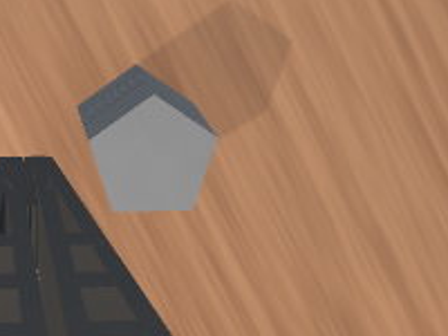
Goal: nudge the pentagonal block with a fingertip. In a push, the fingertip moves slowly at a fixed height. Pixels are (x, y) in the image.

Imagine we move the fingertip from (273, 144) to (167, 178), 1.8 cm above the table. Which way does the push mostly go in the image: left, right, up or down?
left

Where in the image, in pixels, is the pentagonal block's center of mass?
(143, 140)

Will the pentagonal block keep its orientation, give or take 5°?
No
